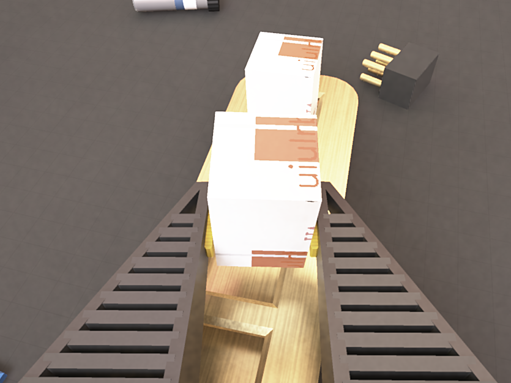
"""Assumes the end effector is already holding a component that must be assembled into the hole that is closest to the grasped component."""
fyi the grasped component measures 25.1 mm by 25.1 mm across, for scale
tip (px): x=261, y=228
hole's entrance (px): x=241, y=256
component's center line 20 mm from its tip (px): x=263, y=193
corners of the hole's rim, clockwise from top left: x=213, y=217, x=288, y=230, x=272, y=301, x=189, y=284
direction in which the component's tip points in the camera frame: [-0.03, 0.53, 0.84]
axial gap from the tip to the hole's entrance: 13.7 mm
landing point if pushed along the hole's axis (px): x=262, y=252
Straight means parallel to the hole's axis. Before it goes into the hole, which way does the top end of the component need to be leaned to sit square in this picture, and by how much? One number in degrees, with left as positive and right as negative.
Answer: 2°
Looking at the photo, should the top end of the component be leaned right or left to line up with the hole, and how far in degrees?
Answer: Left, 2°
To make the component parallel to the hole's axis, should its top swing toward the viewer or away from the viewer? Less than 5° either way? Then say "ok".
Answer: away
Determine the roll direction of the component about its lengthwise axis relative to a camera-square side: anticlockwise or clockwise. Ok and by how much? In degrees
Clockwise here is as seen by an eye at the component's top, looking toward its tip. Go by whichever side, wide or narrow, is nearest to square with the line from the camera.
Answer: 2° anticlockwise
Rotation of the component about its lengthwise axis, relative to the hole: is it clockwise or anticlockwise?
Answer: anticlockwise
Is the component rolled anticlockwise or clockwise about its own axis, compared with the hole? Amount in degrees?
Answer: 12° anticlockwise
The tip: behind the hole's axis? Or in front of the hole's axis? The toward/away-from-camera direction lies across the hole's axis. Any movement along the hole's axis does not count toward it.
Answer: behind
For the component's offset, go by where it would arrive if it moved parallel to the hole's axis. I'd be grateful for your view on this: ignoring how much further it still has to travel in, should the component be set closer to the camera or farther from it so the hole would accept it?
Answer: closer
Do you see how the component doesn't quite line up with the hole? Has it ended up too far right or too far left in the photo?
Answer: It's ended up too far right.
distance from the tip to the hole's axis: 7.0 mm
